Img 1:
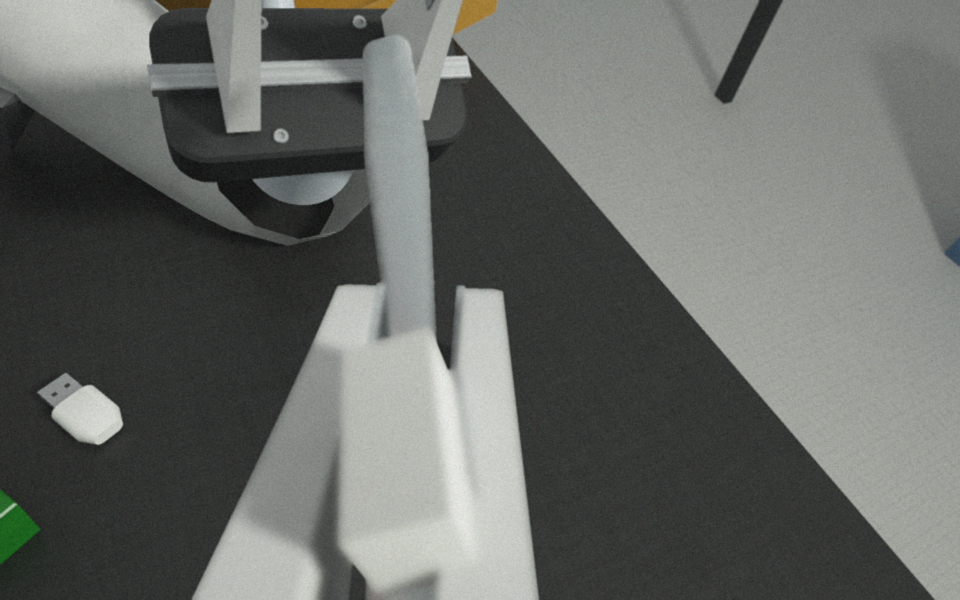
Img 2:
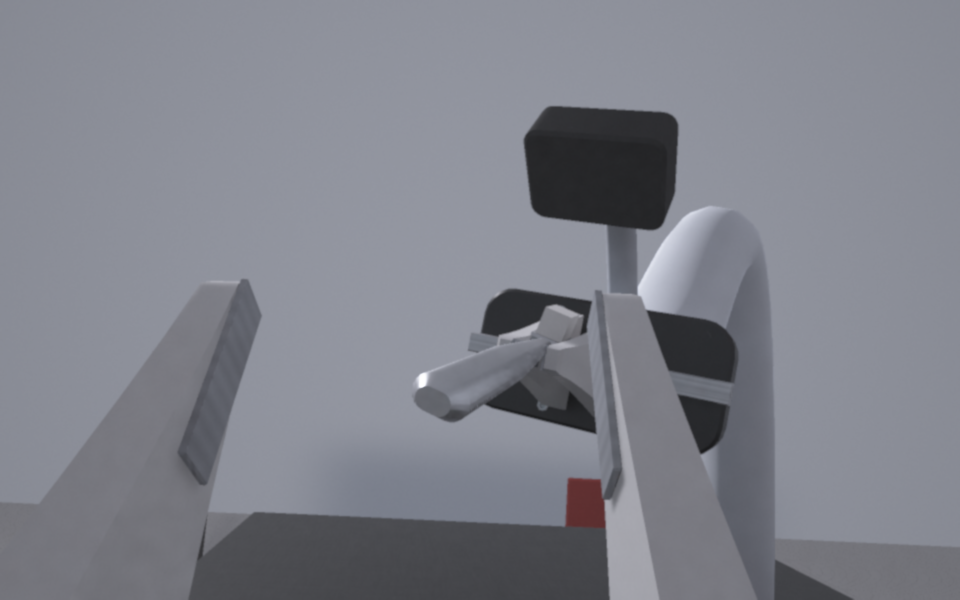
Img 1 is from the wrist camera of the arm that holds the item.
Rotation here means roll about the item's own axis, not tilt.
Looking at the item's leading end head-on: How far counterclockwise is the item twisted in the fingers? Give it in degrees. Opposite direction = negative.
-14
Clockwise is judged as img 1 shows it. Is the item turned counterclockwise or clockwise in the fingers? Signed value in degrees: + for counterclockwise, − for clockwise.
14
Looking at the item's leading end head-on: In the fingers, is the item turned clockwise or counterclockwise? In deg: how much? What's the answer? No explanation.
Clockwise, 14°
